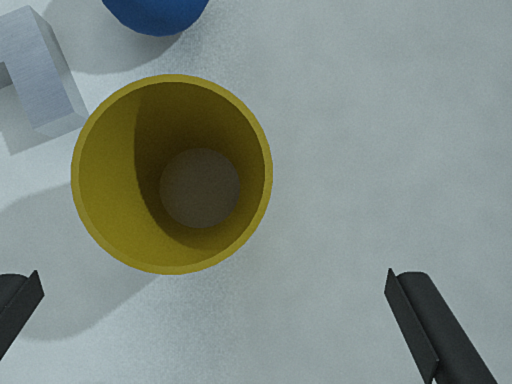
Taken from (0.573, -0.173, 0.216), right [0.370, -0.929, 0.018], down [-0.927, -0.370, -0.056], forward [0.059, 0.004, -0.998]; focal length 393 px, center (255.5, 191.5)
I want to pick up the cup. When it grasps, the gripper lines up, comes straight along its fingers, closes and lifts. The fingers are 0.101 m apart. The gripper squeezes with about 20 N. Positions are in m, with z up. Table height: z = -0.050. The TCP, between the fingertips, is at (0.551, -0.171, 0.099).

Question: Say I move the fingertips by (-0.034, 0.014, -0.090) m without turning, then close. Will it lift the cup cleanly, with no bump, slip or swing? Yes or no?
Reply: No

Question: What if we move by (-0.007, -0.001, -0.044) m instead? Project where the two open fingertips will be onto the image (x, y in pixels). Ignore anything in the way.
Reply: (93, 281) and (343, 279)

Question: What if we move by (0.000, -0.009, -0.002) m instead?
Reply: (73, 293) and (412, 291)
